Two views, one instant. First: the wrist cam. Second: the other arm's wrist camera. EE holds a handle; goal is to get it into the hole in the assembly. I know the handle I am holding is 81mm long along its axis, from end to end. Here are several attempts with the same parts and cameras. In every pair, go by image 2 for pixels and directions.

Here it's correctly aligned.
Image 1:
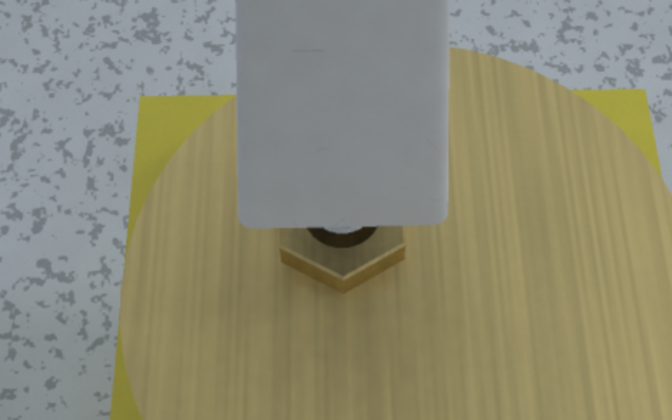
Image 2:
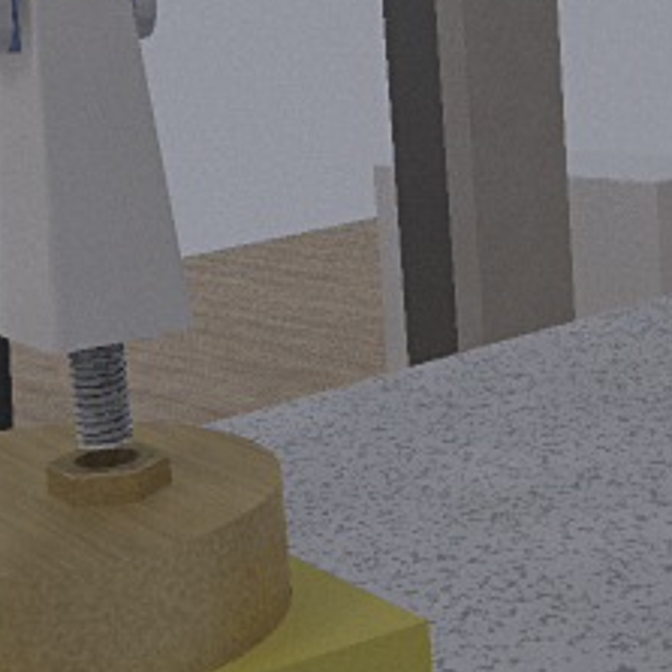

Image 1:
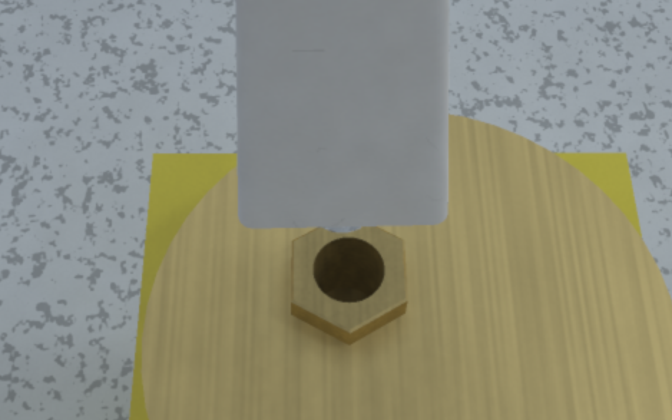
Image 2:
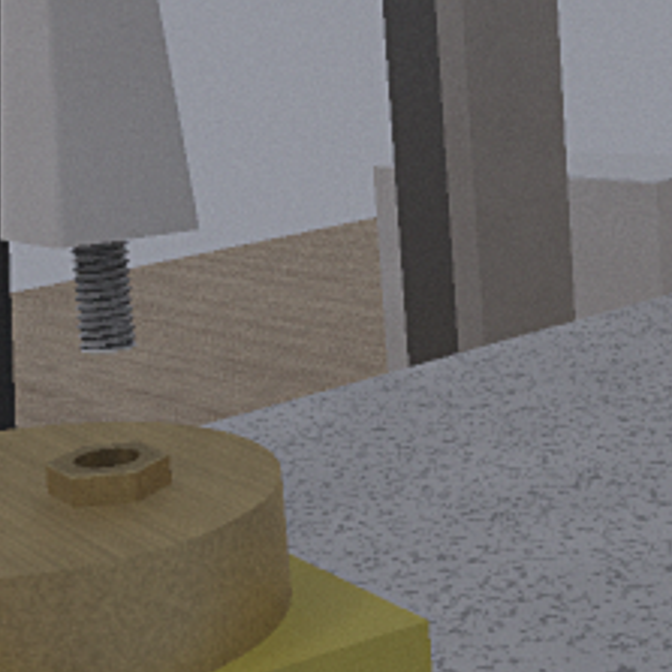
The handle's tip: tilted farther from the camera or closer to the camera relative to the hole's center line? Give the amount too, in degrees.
Closer, 2°
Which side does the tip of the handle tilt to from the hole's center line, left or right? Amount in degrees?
Left, 1°
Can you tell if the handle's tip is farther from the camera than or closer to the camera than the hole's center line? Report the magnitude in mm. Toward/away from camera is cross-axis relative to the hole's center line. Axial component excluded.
Closer, 0.7 mm
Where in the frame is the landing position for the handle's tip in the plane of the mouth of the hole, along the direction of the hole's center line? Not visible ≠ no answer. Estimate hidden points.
(119, 457)
